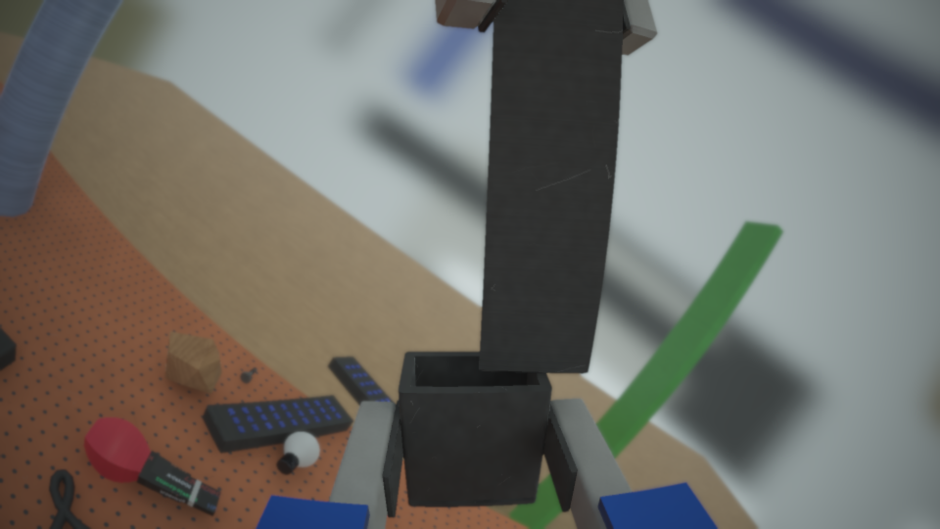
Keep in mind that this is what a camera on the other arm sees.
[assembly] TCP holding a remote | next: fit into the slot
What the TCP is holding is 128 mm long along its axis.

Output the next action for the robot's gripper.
Twist the remote 5° counterclockwise, as seen from its back end. Shift the remote 17 mm left and 5 mm towards the camera. Then slide it straight in.
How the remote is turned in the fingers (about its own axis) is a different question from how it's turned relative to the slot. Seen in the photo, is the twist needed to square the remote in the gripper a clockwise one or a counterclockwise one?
It's a counterclockwise twist.
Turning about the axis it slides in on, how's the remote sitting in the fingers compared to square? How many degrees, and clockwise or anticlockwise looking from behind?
22 degrees clockwise
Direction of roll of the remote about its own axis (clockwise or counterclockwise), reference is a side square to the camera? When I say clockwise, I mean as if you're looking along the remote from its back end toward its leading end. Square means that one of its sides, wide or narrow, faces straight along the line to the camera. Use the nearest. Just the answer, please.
counterclockwise
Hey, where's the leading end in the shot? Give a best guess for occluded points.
(532, 362)
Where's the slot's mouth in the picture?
(473, 370)
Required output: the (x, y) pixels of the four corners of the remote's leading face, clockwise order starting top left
(483, 351), (576, 354), (583, 374), (482, 371)
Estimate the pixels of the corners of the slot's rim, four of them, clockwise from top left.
(414, 356), (529, 355), (539, 384), (410, 386)
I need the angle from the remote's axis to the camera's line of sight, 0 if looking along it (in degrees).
60°
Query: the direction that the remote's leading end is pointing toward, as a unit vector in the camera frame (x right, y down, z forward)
[-0.03, 0.95, 0.31]
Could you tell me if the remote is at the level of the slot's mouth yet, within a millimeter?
yes
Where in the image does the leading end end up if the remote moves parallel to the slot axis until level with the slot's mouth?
(531, 364)
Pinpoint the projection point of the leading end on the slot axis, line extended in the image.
(473, 368)
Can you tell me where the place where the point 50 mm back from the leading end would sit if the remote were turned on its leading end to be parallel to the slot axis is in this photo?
(543, 190)
